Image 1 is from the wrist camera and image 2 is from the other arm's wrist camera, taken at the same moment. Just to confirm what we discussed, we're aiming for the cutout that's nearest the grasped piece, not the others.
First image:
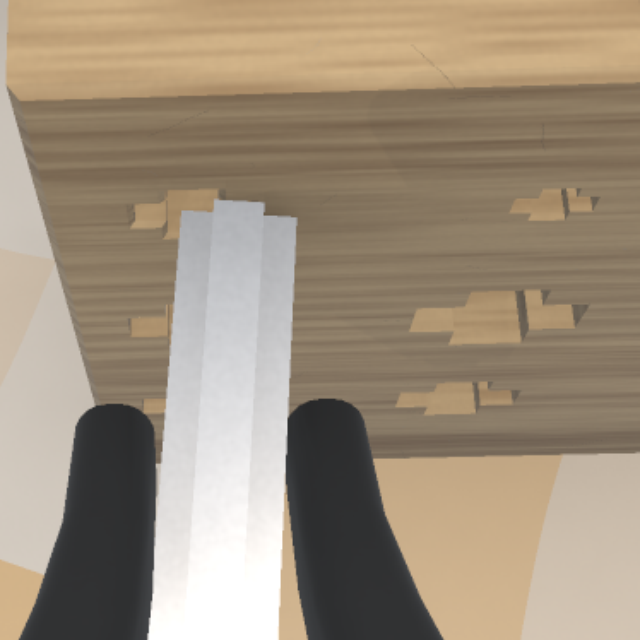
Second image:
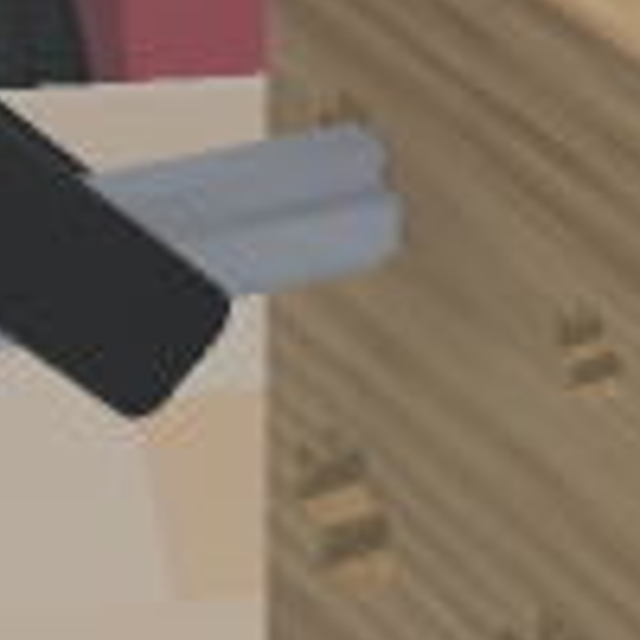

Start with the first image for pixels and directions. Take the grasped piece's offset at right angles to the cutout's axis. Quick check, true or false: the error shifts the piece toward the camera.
False
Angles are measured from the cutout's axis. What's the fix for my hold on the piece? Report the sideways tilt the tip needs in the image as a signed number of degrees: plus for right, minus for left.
-5°
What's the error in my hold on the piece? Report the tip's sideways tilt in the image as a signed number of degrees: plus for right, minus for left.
5°
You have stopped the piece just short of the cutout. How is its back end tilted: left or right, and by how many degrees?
Left, 5°
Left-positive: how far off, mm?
-4 mm
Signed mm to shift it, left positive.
4 mm
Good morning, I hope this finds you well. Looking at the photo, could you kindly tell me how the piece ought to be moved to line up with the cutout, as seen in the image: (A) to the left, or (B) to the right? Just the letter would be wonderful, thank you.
A
